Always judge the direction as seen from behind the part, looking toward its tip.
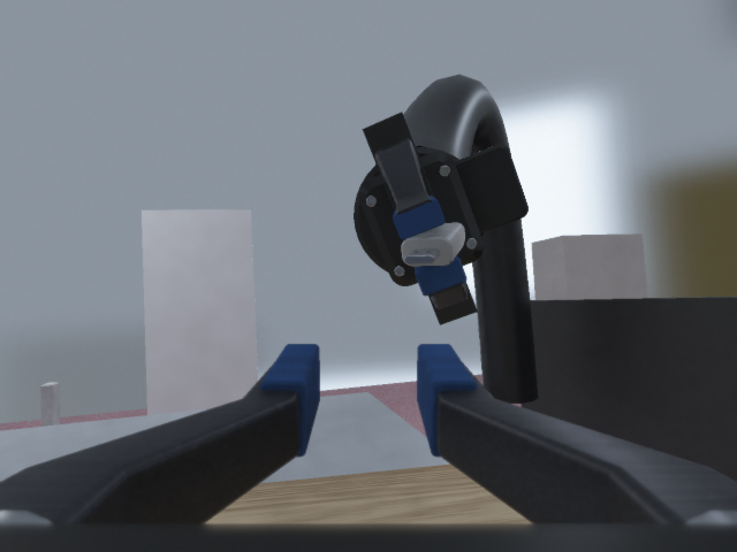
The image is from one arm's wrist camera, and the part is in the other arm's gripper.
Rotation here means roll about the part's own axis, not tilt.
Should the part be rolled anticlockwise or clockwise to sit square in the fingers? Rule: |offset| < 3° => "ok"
clockwise
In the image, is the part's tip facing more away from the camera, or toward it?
toward
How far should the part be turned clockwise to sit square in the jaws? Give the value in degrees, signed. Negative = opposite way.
16
